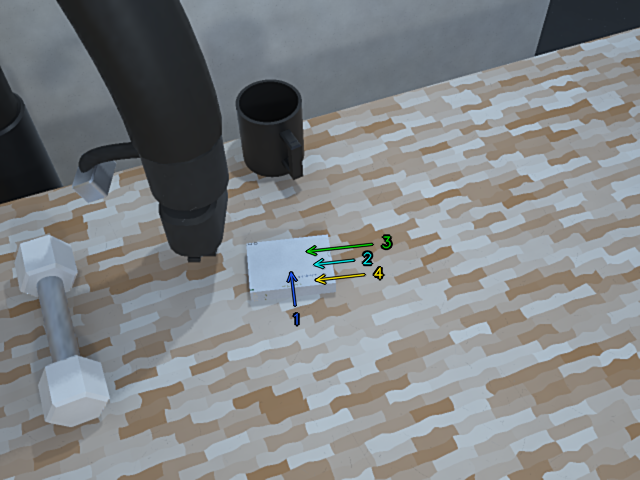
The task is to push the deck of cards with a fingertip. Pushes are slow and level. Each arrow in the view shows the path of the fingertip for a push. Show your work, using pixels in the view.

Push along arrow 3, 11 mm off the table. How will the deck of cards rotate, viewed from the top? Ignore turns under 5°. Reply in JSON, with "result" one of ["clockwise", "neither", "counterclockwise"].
Center of mass: (290, 267)
Path: (372, 244) to (307, 251)
Looking along the push, its line passes 15 mm right of the center of mass.
Pushing on the right turns it counterclockwise.
Answer: {"result": "counterclockwise"}
